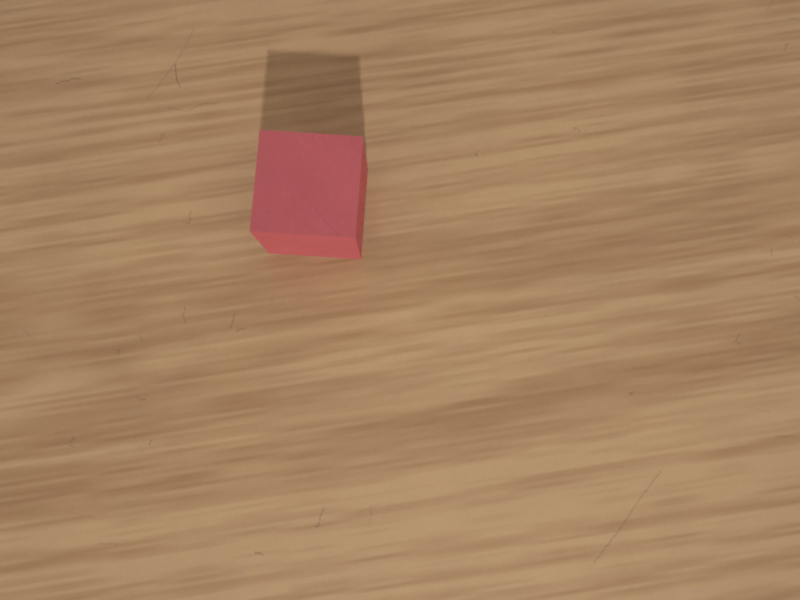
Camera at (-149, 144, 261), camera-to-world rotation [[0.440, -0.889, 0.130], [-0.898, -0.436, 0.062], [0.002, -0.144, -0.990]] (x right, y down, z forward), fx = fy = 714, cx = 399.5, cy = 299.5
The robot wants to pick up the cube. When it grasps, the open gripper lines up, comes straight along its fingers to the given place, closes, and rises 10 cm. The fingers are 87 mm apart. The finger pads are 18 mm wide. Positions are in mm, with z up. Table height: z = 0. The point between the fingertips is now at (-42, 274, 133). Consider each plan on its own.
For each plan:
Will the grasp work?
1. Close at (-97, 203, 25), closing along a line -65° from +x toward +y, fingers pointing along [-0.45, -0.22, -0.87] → Yes.
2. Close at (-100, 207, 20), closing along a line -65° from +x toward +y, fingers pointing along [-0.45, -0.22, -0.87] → Yes.
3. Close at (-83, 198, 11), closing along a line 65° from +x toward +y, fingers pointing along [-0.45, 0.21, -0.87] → No.
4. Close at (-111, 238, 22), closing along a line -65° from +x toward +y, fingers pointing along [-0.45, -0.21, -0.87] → No.
